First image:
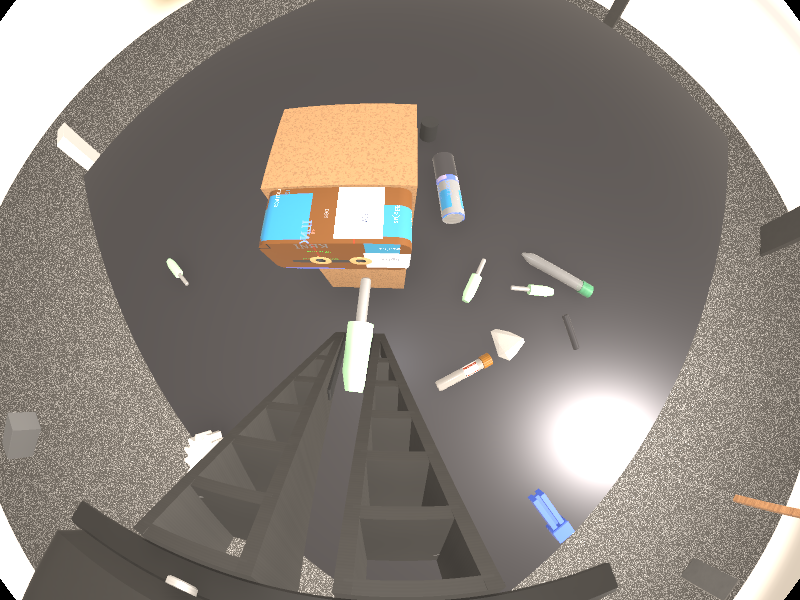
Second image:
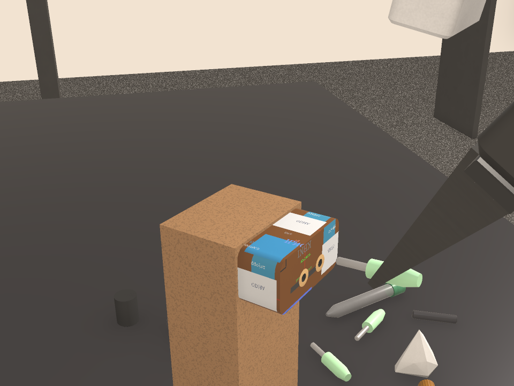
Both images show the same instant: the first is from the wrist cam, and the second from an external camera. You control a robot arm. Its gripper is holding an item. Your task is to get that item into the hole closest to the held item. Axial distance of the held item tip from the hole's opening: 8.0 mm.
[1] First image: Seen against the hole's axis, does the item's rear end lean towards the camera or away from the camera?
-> towards
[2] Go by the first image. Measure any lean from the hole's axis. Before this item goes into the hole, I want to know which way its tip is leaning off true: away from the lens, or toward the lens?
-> Away from the lens
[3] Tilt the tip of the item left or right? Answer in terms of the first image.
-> Left
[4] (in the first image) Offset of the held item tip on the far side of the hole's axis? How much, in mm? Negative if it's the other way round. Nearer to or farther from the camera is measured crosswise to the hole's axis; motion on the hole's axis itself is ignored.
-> -3
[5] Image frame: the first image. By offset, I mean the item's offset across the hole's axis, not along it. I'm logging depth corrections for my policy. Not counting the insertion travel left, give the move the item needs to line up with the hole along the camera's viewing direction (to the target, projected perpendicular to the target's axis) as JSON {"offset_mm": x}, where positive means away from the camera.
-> {"offset_mm": 3}
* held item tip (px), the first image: x=366, y=278
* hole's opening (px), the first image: x=360, y=261
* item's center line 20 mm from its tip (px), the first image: x=360, y=329
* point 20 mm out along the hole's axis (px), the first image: x=358, y=310
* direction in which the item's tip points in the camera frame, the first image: [0.08, -0.95, 0.30]
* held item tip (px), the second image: x=337, y=260
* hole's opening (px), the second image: x=320, y=262
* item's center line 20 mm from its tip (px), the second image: x=373, y=269
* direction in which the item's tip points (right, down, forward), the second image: [-0.79, -0.15, 0.59]
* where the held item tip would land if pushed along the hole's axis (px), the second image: x=322, y=256
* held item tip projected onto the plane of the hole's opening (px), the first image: x=367, y=259
